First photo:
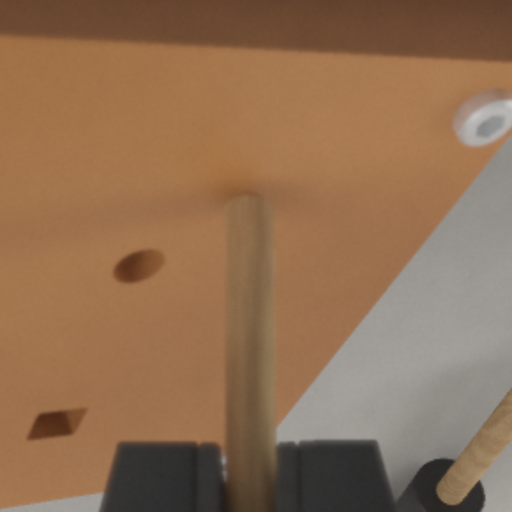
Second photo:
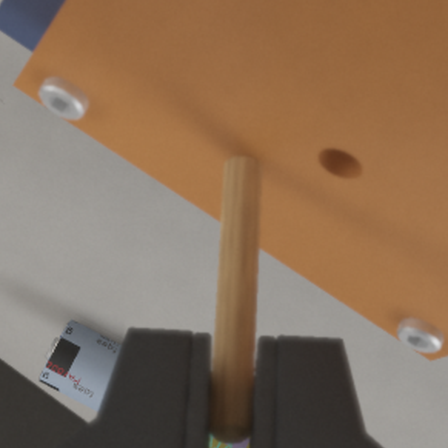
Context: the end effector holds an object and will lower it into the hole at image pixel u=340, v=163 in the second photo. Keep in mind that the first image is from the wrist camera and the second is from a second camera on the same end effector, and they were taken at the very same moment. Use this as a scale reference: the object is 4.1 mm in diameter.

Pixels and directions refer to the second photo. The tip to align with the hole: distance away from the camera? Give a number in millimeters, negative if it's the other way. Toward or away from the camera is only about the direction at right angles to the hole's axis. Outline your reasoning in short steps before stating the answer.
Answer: The second photo: tip at [243, 161], hole at [340, 163]
The first photo: tip at [249, 201], hole at [139, 266]
Let g be the gap along the axis, d the offset away from the second photo's camera, and s the offset to the right in the second photo
s ≈ -9.1 mm
In the second photo it looks 4.0 mm out along the axis: 0.85 g + 0.53 d + 0.03 s = 4.0
In the first photo it looks -1.6 mm out along the axis: 0.86 g - 0.49 d - 0.14 s = -1.6
Solving: g = 0.7 mm, d = 7.0 mm
So: -7.0
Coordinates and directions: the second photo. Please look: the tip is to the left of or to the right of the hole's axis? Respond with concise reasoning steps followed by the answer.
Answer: Tip at [243, 161], hole at [340, 163]
Gap along the axis ≈ 0.7 mm
Pushed straight in, it lands at [245, 157]
Its miss has a component of 87.6 px to the left
Scale that way ≈ 9.59 px/mm
Offset = 87.6 / 9.59 = 9.1 mm
So: Left
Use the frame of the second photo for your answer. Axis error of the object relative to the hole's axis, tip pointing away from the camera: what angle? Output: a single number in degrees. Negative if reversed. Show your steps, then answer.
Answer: If it were straight, the object would be seen about 60° from end-on
It's seen about 56° from end-on
Its rear end leans 60 - 56 = 4° nearer to the camera, so its tip points further from the camera
So: 4
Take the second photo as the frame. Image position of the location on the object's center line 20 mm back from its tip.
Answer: [235, 331]
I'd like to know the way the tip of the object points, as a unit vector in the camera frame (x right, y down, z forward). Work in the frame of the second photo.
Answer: [0.06, -0.89, 0.46]
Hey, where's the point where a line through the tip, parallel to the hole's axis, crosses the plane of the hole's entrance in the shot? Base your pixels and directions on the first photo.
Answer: [246, 195]
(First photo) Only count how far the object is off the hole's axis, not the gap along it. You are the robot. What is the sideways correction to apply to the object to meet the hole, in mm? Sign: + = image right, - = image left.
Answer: -10.9 mm
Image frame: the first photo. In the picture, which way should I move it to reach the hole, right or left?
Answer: left
